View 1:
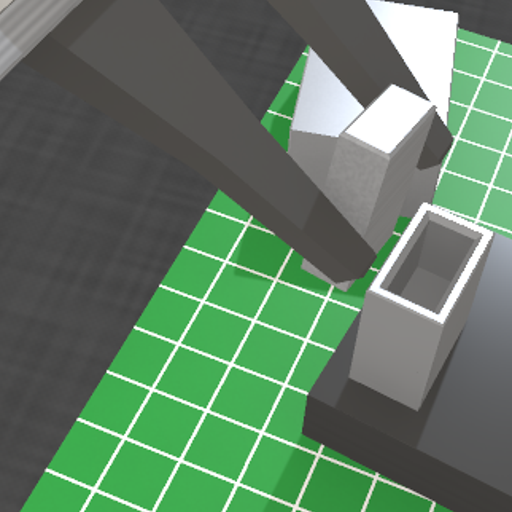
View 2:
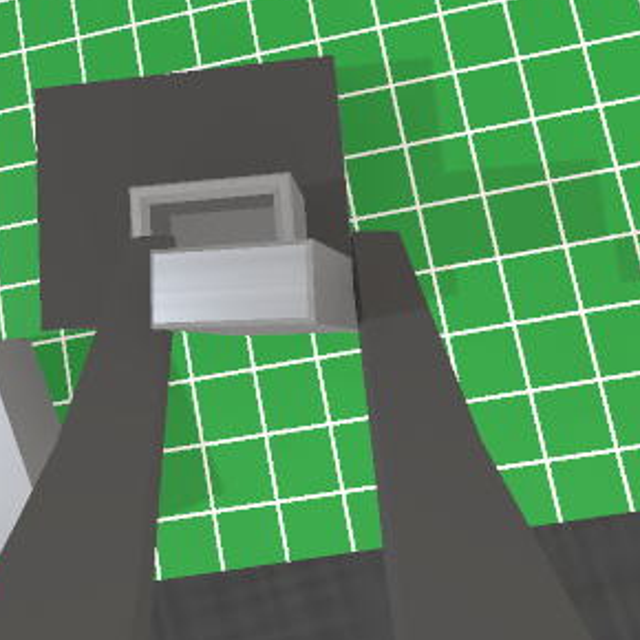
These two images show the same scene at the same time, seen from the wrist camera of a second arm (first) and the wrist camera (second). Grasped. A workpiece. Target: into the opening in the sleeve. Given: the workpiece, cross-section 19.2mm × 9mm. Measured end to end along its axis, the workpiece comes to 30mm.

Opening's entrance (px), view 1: (432,260)
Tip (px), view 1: (346,253)
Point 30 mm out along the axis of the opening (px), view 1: (462,150)
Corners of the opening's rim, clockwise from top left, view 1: (430,215), (476,235), (435,307), (387,285)
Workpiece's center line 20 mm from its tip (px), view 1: (374,167)
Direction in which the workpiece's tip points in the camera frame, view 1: [-0.21, 0.73, 0.66]
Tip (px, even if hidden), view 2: (301,301)
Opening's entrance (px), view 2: (211,228)
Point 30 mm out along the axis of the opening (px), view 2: (168,203)
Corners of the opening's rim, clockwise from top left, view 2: (147,203), (272,192), (277,255), (150,265)
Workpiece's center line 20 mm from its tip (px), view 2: (257,291)
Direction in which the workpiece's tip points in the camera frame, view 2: [0.35, 0.19, 0.92]
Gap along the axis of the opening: 8.7 mm
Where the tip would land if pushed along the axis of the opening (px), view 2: (305,302)
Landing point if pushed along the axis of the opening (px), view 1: (342,282)

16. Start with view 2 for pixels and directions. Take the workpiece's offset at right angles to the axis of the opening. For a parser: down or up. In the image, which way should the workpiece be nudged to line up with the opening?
up

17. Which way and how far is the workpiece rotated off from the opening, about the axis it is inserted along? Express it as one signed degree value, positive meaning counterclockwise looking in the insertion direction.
-2.0°

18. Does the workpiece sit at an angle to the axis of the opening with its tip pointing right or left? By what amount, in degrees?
11.1 degrees right

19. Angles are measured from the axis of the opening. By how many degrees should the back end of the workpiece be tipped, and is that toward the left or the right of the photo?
11.1°, toward the right.

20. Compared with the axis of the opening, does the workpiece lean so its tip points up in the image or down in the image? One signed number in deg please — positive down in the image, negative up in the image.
2.1

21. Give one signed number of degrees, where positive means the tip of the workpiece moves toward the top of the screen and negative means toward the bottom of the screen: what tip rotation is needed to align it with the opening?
2.1

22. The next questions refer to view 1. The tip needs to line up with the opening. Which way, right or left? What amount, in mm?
15.7 mm right
